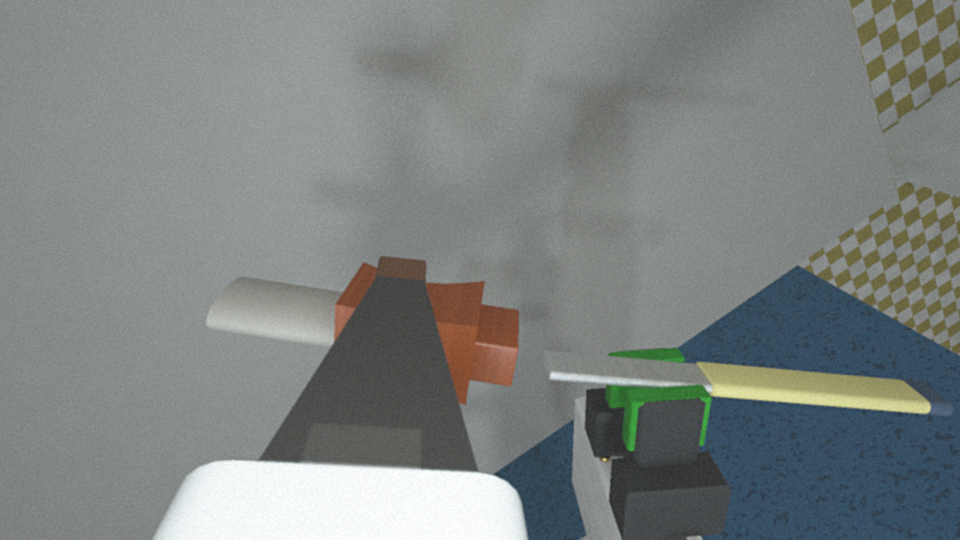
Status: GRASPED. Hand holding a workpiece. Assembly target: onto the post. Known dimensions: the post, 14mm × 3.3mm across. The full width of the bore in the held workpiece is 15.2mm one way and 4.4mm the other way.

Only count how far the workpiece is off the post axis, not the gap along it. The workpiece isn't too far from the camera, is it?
No, it isn't.

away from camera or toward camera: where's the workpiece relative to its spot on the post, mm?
toward camera, 5 mm

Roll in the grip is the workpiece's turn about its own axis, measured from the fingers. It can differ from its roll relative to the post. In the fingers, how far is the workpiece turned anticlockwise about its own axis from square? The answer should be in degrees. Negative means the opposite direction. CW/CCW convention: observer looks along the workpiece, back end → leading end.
0

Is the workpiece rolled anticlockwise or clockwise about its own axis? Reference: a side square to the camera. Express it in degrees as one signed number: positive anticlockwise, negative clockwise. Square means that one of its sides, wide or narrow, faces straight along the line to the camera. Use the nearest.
-32

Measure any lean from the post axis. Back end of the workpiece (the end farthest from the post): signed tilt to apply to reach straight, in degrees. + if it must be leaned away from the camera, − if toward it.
-6°

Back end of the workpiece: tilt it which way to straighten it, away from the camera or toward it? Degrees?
Toward the camera, 6°

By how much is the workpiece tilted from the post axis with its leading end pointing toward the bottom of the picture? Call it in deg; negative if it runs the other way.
4

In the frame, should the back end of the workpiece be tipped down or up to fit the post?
down

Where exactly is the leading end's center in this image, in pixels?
(515, 346)

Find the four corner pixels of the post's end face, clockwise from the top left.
(543, 348), (551, 372), (549, 381), (542, 356)

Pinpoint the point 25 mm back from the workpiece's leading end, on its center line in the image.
(437, 334)

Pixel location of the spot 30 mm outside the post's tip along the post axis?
(455, 356)

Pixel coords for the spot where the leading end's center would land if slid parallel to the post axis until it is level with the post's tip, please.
(551, 349)
